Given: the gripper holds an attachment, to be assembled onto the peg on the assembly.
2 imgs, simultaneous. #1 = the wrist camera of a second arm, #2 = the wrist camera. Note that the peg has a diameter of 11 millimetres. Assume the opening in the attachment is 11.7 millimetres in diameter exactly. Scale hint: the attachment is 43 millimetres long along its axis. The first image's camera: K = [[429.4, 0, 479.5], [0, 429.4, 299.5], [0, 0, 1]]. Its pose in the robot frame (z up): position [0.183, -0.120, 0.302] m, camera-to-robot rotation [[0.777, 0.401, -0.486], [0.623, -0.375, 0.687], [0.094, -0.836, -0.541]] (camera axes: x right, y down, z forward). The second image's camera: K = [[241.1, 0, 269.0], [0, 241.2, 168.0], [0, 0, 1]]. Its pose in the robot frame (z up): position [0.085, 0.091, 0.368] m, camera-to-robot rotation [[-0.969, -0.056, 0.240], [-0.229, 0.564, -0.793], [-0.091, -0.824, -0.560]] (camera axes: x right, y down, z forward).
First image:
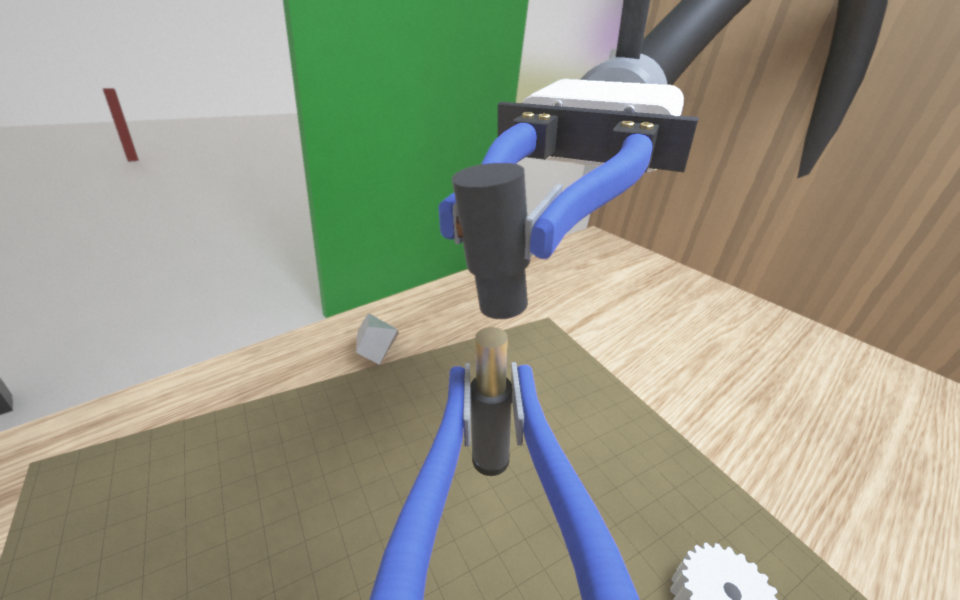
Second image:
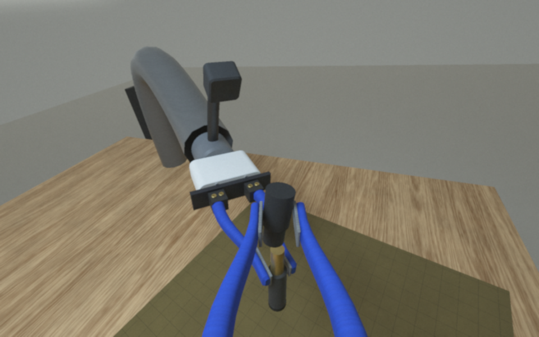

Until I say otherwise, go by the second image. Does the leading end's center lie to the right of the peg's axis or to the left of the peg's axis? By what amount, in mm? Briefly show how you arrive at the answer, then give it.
Leading end at [273, 239], peg at [277, 249]
Gap along the axis ≈ 12.7 mm
Pushed straight on, it lands at [273, 251]
Its miss has a component of 4.1 px left
Scale that way ≈ 1.31 px/mm
Offset = 4.1 / 1.31 = 3.1 mm
So: Left, 3.1 mm
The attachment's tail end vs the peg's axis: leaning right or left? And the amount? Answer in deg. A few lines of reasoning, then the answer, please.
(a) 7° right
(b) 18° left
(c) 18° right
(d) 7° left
Leading end at [273, 239]
30 mm back along its center line: [278, 206]
If it were straight, that would be at [272, 207]
The difference has a component of 5.2 px right
At about 1.49 px/mm, that's 5.2 / 1.49 = 3.5 mm
Its tail end leans asin(3.5 / 30) = 7° that way, so its leading end points left
So: a
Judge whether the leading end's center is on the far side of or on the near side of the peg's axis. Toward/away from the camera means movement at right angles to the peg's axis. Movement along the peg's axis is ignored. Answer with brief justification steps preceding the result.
The second image: leading end at [273, 239], peg at [277, 249]
The first image: leading end at [503, 305], peg at [491, 337]
Let g be the gap along the axis, d the offset away from the second image's camera, and s the offset to the right in the second image
s ≈ -3.2 mm
In the second image it looks 6.5 mm out along the axis: 0.67 g + 0.74 d + 0.01 s = 6.5
In the first image it looks 10.3 mm out along the axis: 0.76 g - 0.58 d + 0.27 s = 10.3
Solving: g = 12.7 mm, d = -2.6 mm
So: Near side
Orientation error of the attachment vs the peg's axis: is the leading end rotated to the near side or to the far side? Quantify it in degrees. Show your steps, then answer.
Leading end at [273, 239]
30 mm back along its center line: [278, 206]
If it were straight, that would be at [272, 207]
The difference has a component of 0.9 px to the far side
At about 0.94 px/mm, that's 0.9 / 0.94 = 1.0 mm
Its tail end leans asin(1.0 / 30) = 2° that way, so its leading end points to the near side
So: Near side, 2°
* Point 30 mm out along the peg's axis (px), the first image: [491, 260]
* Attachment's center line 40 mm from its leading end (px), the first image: [489, 186]
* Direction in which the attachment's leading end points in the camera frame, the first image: [0.13, 0.82, 0.55]
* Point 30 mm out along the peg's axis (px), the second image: [277, 219]
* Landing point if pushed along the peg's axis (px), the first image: [502, 335]
